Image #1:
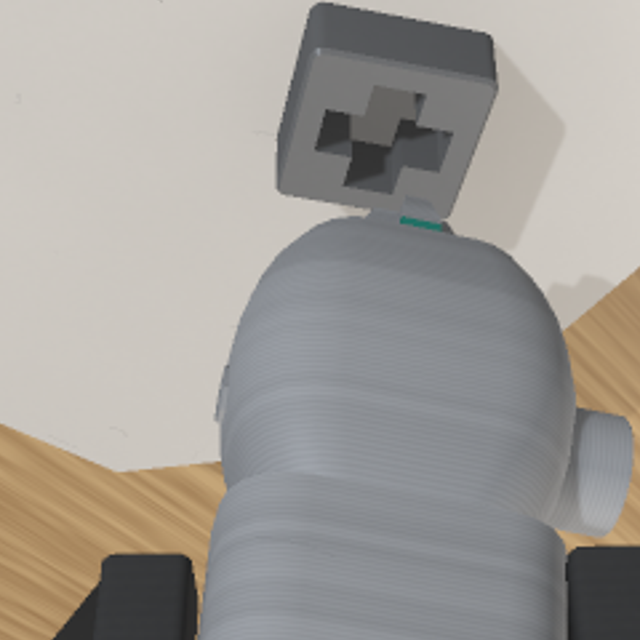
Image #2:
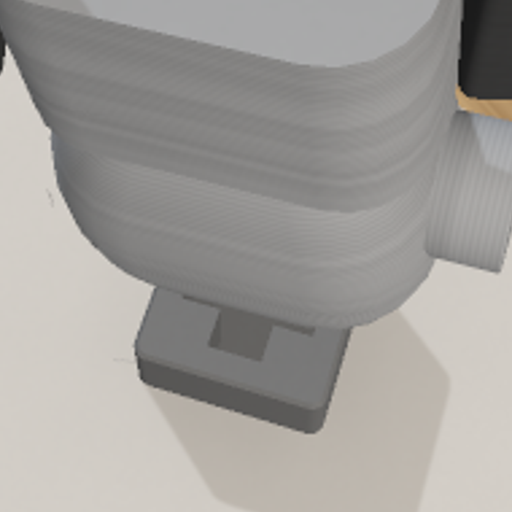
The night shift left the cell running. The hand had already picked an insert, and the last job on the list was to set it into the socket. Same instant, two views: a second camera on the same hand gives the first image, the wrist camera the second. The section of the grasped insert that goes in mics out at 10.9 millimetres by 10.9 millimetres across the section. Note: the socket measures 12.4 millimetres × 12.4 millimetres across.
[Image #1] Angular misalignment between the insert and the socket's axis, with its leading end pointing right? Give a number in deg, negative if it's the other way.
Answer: +4.6
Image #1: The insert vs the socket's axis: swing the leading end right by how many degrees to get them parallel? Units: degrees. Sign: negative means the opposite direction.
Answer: -4.6
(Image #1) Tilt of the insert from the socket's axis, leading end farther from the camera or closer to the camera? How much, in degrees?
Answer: closer, 3.6 deg
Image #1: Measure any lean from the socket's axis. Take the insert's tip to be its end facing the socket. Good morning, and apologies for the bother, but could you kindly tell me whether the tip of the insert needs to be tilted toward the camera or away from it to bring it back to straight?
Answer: Away
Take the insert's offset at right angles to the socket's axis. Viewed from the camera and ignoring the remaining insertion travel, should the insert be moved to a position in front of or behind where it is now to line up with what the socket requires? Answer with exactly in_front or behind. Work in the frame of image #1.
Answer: in_front
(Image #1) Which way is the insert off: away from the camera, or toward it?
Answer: away
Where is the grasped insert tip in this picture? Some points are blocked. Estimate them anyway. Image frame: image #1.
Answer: (408, 222)
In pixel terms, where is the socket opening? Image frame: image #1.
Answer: (383, 141)
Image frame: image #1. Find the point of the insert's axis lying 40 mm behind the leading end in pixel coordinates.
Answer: (382, 604)
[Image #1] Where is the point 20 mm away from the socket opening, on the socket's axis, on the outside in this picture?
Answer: (388, 290)
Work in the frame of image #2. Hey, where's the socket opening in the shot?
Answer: (255, 292)
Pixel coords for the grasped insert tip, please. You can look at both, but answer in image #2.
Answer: (278, 254)
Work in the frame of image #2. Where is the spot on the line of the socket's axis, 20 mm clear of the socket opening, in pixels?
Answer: (255, 195)
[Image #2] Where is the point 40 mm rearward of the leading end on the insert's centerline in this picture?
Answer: (234, 29)
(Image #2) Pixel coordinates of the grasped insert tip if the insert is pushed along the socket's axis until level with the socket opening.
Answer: (276, 301)
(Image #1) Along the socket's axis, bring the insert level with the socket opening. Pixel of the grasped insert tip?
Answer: (404, 147)
